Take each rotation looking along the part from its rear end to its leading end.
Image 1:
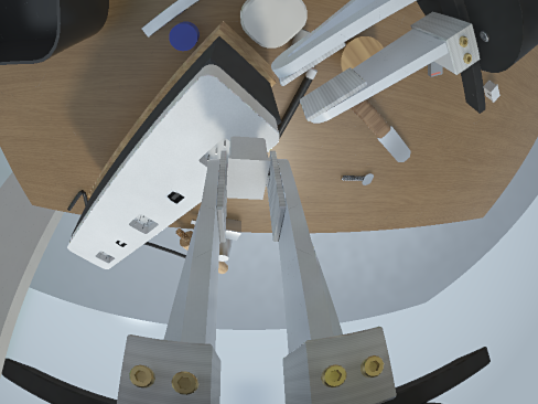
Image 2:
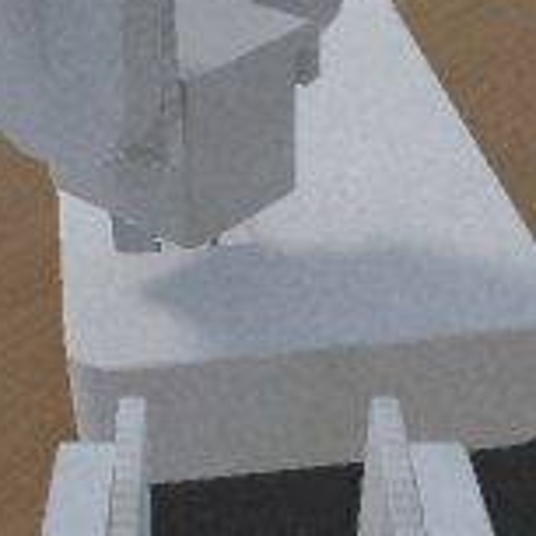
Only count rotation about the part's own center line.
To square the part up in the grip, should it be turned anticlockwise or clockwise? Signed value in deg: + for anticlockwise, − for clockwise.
+4

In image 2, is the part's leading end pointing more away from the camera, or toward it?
Away

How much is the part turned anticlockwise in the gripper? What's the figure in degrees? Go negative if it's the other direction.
-4
